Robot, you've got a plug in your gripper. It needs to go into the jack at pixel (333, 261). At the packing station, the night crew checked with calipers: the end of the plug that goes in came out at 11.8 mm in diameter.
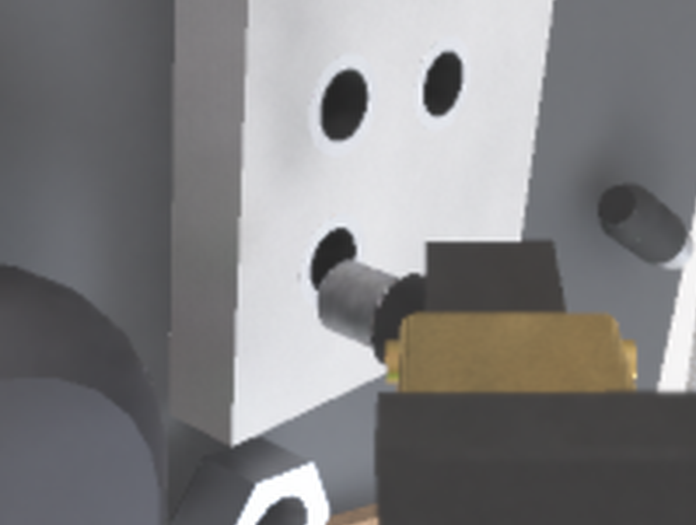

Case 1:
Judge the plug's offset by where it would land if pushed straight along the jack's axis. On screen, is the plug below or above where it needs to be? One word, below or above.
below
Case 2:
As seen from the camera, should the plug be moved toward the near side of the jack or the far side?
far
